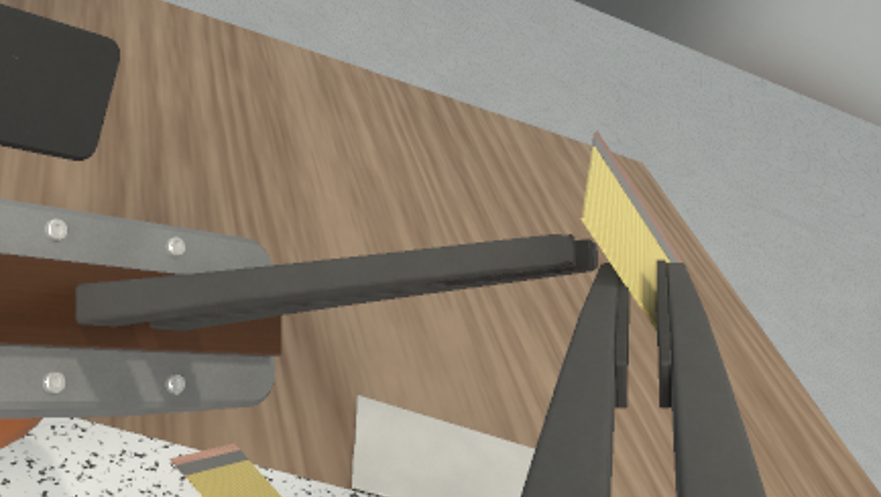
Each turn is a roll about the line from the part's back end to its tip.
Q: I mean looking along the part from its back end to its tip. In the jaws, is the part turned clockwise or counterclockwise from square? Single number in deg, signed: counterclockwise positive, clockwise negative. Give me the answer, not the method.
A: 32

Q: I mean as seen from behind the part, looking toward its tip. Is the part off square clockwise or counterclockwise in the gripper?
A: Counterclockwise
